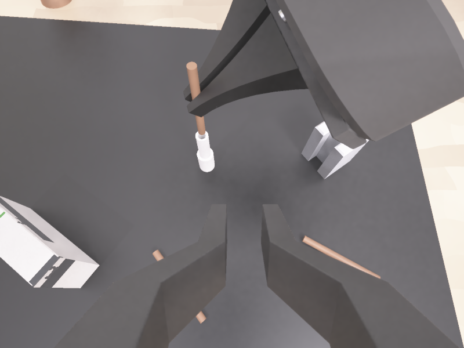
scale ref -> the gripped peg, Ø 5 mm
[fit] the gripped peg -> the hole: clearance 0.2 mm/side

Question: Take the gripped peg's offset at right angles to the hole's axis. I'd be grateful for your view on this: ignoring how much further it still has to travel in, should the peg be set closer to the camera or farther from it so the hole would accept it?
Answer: farther
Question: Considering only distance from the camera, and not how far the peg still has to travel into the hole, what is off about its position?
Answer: It is too close to the camera
